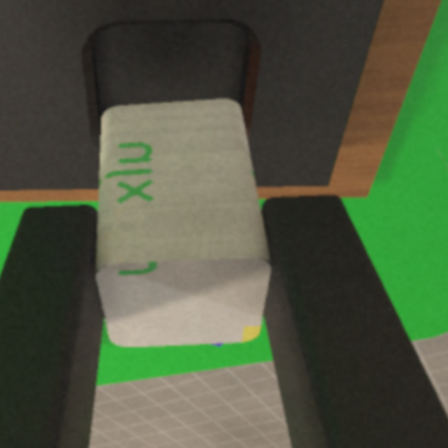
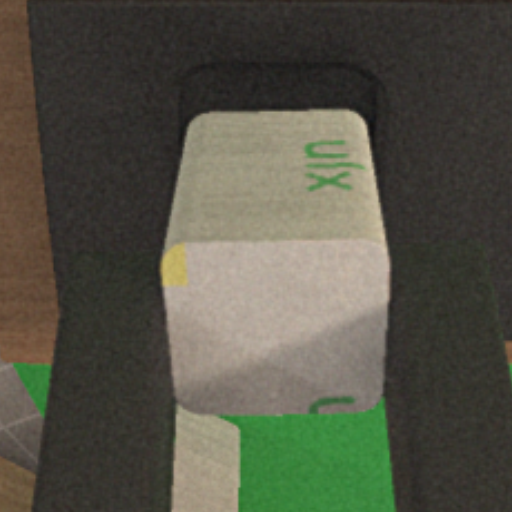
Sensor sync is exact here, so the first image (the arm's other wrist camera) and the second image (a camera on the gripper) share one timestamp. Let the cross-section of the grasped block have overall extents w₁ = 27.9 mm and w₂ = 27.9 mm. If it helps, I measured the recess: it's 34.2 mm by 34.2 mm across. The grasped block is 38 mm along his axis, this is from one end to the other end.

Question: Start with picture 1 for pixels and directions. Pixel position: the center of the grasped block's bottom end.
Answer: [172, 153]
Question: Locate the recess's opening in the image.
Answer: [170, 97]
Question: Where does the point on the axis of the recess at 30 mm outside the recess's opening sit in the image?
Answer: [174, 191]
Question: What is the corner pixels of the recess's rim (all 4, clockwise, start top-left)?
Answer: [87, 31], [255, 26], [238, 153], [101, 155]
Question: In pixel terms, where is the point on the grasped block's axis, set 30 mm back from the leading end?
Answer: [180, 269]
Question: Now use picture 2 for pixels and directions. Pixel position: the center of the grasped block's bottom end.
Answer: [278, 190]
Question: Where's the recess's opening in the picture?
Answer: [277, 162]
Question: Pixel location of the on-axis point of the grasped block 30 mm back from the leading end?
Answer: [277, 298]
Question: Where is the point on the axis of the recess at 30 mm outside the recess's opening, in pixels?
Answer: [281, 263]
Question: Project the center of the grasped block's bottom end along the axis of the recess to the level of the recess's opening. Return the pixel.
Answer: [276, 144]
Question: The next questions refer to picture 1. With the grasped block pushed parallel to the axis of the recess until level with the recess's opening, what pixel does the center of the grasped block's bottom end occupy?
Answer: [170, 110]
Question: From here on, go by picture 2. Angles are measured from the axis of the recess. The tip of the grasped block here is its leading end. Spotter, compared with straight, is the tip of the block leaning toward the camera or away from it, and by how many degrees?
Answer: Away from the camera, 2.8°
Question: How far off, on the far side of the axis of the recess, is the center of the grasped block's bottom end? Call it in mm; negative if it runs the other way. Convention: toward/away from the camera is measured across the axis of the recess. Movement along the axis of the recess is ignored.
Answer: -3.5
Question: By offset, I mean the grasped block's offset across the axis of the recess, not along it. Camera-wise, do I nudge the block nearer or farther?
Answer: farther
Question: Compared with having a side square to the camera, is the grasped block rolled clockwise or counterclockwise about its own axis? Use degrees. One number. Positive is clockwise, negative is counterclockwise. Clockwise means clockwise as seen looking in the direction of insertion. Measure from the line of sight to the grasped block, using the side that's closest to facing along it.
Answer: -1.9
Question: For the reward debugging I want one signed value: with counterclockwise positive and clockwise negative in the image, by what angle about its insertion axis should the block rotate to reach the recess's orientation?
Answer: -2.3°
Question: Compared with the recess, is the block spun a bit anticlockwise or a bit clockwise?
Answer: anticlockwise
